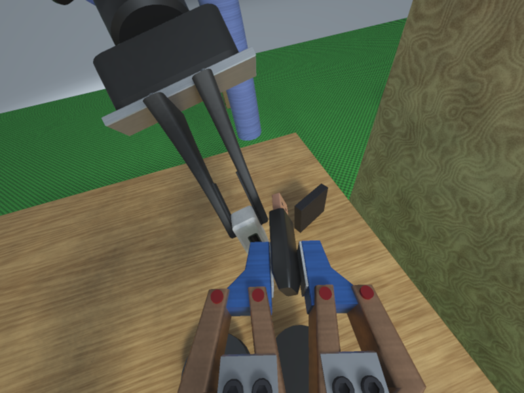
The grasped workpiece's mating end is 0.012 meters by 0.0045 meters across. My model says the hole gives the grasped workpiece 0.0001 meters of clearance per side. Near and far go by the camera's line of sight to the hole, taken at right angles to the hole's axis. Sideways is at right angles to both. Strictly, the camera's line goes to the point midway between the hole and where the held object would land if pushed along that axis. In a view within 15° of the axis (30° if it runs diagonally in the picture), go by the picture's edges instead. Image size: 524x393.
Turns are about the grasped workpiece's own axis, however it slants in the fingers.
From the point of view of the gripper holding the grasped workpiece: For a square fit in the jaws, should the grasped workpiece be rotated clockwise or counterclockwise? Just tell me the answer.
Clockwise

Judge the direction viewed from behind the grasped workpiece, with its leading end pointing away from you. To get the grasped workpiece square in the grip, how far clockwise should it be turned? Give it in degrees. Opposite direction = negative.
23

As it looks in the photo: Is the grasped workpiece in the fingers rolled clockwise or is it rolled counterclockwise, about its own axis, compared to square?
Counterclockwise
